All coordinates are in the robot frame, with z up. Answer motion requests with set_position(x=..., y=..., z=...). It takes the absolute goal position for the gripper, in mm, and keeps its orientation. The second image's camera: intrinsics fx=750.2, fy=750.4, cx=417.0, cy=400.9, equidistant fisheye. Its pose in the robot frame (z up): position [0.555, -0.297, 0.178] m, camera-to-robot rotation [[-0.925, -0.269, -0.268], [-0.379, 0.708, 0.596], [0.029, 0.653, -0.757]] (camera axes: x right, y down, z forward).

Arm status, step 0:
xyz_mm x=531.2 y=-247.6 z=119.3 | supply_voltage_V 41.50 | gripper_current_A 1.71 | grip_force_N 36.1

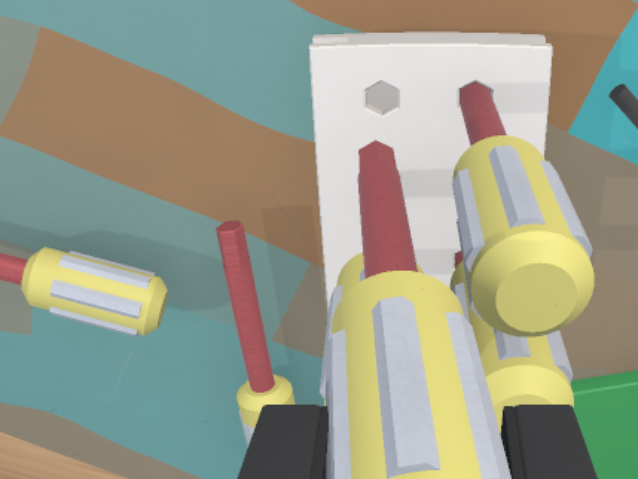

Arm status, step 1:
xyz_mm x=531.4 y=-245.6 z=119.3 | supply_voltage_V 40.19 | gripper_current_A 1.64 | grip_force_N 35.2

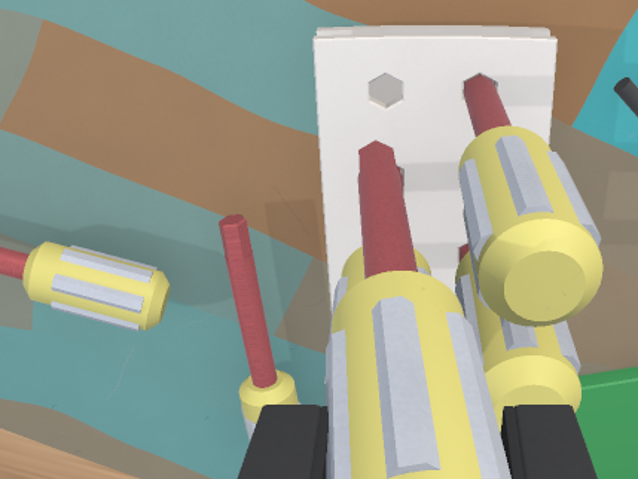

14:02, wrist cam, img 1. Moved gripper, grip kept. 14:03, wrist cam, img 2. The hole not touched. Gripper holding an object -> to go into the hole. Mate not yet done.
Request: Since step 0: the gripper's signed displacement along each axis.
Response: x=0.2 y=2.0 z=0.0
